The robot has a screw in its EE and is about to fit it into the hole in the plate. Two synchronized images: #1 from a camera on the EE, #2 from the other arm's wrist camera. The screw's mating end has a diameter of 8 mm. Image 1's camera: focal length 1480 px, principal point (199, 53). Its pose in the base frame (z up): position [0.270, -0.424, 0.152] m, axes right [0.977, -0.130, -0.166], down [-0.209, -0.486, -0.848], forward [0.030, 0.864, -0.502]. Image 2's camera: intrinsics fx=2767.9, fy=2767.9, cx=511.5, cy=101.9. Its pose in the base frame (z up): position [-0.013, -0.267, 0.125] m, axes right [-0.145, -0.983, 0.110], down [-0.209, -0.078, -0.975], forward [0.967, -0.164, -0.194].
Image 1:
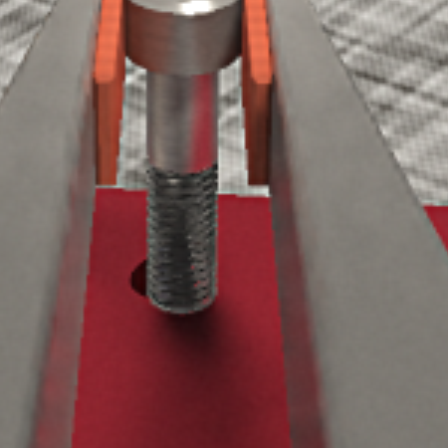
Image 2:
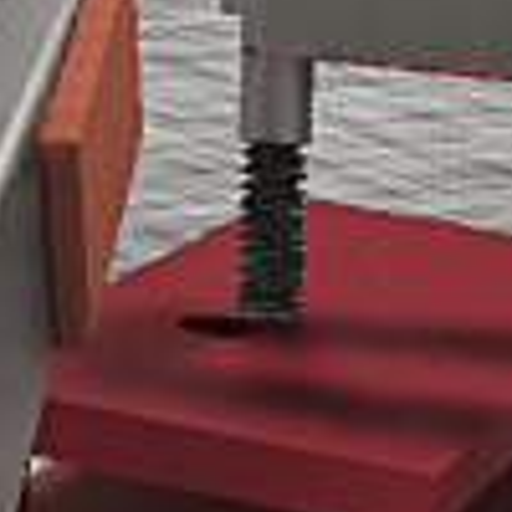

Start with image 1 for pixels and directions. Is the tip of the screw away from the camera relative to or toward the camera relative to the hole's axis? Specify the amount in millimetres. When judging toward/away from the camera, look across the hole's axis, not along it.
Toward, 5 mm
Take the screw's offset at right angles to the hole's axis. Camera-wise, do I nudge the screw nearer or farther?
farther
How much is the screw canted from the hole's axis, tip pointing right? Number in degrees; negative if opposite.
-11
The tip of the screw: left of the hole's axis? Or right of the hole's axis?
Right
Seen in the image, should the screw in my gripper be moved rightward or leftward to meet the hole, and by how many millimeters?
Leftward, 1 mm
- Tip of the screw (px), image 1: (181, 295)
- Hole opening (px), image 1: (164, 275)
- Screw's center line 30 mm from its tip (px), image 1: (182, 61)
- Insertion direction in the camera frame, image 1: [0.17, 0.85, 0.50]
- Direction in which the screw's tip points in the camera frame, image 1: [-0.01, 0.90, 0.45]
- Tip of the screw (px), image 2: (269, 316)
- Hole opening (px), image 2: (218, 325)
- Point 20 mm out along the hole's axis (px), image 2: (235, 139)
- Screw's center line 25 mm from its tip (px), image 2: (277, 79)
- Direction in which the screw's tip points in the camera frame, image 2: [-0.03, 1.00, 0.02]
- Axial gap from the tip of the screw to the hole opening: 1 mm
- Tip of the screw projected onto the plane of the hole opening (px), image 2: (268, 324)
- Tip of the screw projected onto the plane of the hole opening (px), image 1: (183, 301)
